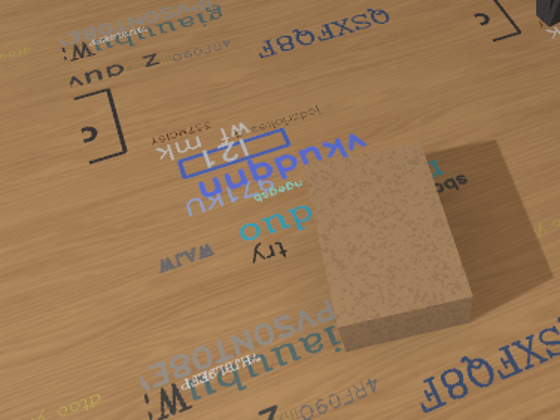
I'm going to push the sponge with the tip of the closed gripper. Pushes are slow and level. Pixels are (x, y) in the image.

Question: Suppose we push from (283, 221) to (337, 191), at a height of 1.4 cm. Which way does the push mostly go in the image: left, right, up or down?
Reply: right

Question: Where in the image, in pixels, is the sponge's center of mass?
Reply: (384, 243)

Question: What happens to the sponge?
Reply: It slides, and turns clockwise by about 20° (seen from above).
